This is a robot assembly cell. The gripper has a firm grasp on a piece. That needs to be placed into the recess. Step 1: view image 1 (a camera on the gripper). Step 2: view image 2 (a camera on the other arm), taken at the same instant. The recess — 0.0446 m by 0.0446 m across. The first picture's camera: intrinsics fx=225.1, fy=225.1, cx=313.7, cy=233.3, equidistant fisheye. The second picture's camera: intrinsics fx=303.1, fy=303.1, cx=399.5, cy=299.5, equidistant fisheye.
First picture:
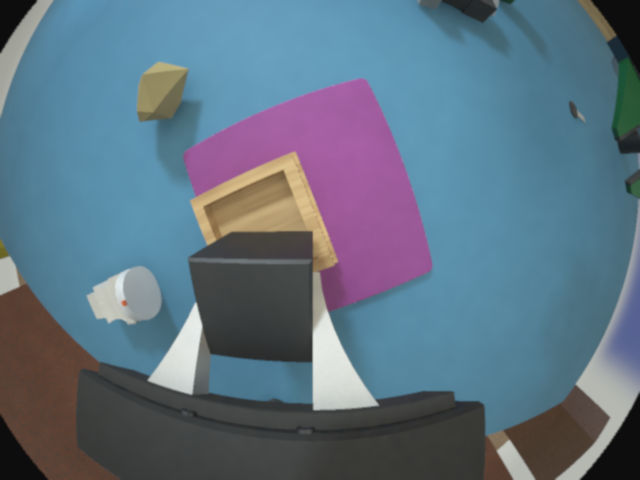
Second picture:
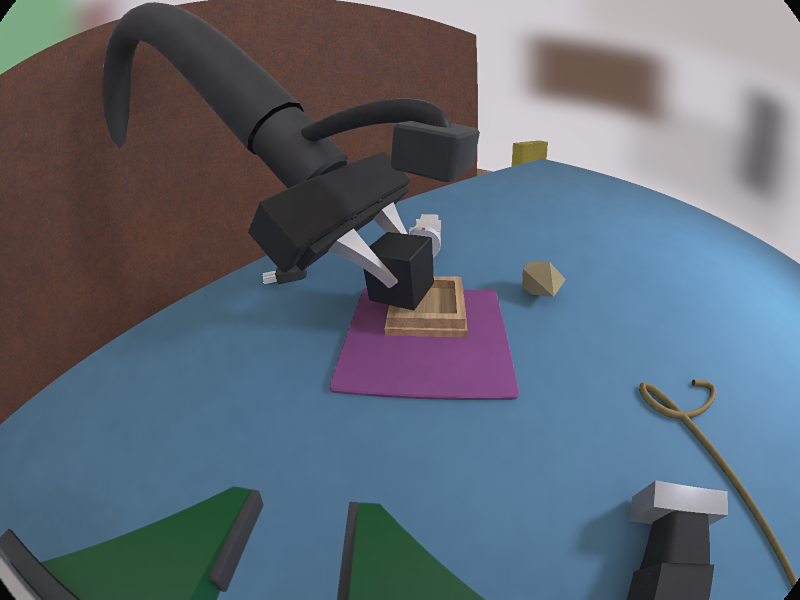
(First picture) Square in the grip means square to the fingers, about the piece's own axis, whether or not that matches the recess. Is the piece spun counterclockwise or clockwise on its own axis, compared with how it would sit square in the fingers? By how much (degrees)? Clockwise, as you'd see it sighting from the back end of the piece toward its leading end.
0 degrees
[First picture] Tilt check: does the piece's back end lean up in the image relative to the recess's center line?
no
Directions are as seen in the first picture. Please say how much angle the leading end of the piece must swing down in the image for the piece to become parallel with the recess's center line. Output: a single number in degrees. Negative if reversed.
+2
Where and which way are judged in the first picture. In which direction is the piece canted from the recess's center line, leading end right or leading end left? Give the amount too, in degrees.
left, 1 degree
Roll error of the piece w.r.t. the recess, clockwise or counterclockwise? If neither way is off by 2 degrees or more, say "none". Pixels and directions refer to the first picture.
clockwise
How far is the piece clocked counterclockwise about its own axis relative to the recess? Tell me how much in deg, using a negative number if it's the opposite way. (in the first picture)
-21
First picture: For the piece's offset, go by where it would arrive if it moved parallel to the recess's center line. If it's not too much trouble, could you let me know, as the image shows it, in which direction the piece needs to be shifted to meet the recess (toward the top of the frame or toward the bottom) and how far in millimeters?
Toward the top of the frame, 18.1 mm
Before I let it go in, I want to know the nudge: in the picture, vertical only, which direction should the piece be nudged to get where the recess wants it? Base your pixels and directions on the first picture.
Up
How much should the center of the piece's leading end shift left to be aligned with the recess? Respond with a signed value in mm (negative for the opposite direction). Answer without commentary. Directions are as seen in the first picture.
+7.3
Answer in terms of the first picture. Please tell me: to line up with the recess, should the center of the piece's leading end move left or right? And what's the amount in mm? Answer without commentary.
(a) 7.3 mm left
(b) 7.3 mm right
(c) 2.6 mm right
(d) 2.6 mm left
a
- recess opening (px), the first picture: [257, 231]
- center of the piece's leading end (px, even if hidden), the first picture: [273, 270]
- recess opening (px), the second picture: [427, 295]
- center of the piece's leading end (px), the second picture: [402, 292]
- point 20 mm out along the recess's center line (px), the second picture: [427, 273]
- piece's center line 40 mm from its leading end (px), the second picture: [397, 246]
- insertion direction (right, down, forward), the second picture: [0.05, 0.81, 0.59]
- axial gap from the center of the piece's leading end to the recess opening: 2.4 mm
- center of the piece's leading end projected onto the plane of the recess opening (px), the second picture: [402, 294]
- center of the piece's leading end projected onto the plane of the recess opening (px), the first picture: [274, 268]
